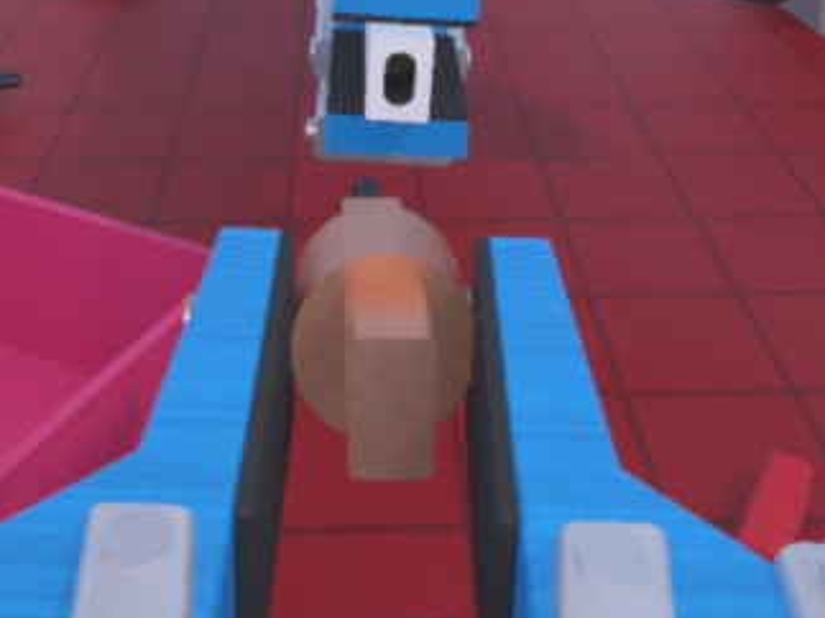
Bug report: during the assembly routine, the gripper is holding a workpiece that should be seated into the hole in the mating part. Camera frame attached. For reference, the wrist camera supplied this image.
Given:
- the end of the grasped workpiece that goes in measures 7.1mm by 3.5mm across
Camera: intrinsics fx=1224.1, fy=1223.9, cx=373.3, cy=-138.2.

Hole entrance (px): (399, 79)
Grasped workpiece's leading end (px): (365, 205)
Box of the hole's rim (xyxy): [382, 51, 416, 106]
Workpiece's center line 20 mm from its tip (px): (374, 274)
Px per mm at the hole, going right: 7.2
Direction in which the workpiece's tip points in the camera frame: [-0.05, -0.08, 1.00]
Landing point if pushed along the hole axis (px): (365, 123)
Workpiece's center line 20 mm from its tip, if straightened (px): (366, 296)
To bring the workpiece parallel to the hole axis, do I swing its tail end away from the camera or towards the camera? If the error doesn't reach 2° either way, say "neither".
Away
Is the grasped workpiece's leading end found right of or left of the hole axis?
Left
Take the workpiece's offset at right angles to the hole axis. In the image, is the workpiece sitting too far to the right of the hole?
No
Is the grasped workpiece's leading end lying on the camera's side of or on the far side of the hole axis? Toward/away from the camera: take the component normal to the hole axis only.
Far side
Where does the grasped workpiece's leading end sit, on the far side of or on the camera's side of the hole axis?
Far side
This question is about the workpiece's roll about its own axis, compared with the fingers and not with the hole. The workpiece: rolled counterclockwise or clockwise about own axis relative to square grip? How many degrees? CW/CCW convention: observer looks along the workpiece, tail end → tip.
0.5° counterclockwise
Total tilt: 7.5°
